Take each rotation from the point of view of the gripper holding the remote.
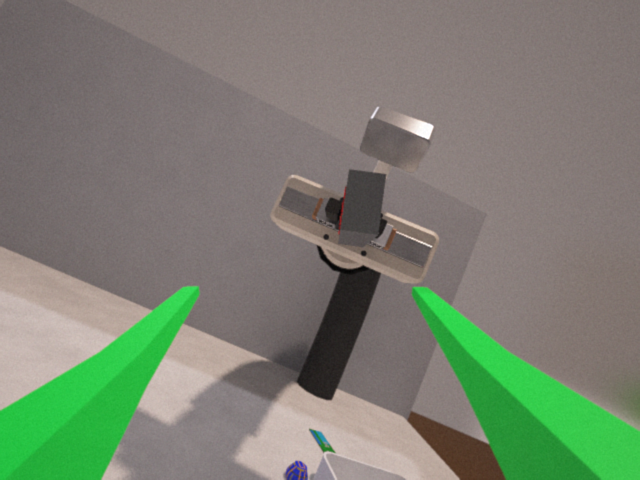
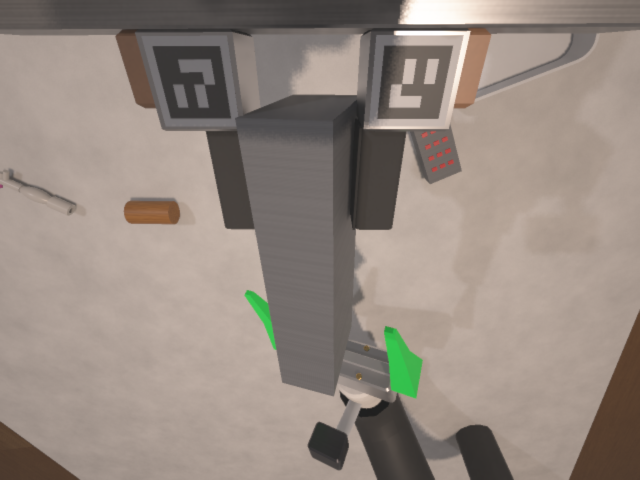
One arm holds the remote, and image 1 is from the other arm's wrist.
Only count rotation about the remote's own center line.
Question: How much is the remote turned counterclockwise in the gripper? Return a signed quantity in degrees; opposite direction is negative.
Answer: -15.3
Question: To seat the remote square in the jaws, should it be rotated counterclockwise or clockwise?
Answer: counterclockwise
